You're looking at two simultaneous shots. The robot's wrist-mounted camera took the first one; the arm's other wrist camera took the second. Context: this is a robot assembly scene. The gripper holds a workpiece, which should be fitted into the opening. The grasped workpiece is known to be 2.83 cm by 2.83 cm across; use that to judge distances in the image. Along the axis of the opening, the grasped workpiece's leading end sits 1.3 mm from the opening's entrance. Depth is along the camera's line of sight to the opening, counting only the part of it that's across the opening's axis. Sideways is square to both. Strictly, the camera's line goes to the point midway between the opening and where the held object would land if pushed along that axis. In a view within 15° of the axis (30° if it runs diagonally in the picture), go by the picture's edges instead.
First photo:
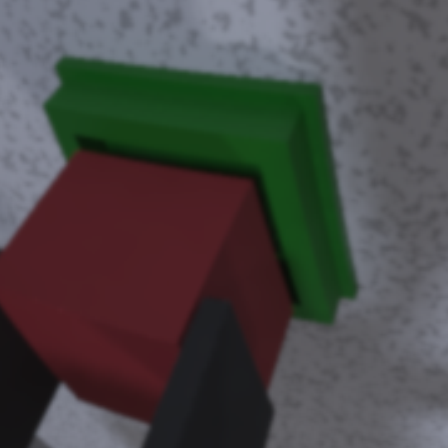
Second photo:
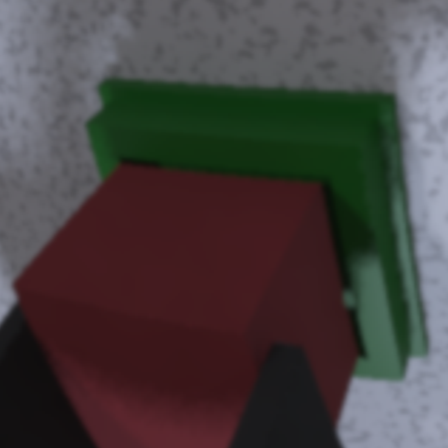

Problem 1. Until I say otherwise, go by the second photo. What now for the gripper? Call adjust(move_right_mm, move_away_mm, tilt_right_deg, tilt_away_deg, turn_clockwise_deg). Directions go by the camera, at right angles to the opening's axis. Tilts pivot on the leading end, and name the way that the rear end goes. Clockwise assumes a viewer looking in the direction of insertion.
adjust(0.4, 0.6, 0, 0, 0)
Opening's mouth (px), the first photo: (188, 227)
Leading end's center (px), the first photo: (185, 237)
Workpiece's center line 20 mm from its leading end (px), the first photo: (130, 348)
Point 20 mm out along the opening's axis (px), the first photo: (132, 337)
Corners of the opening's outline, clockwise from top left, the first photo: (73, 133), (260, 164), (302, 306), (137, 272)
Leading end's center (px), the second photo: (238, 267)
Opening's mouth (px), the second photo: (242, 265)
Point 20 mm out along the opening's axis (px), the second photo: (183, 374)
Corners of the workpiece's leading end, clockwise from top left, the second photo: (119, 163), (320, 183), (358, 357), (177, 331)
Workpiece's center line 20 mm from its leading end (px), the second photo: (177, 378)
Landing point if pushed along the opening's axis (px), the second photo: (241, 261)
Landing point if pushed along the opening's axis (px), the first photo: (189, 231)
